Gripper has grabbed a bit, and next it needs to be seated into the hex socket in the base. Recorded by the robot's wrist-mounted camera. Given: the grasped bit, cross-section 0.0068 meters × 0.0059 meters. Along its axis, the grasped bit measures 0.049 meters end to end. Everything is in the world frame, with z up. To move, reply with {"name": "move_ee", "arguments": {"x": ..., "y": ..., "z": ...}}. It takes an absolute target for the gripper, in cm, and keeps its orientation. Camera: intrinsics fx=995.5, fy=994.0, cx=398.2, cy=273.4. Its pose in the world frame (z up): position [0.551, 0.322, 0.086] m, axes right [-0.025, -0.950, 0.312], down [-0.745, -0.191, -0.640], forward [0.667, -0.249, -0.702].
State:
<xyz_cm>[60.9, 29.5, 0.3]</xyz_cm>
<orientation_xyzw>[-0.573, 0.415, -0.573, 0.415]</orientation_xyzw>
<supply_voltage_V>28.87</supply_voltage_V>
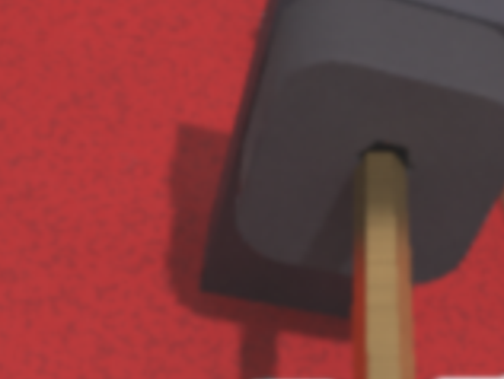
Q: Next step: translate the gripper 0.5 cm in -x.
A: {"name": "move_ee", "arguments": {"x": 60.4, "y": 29.5, "z": 0.3}}

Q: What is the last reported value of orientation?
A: [-0.573, 0.415, -0.573, 0.415]
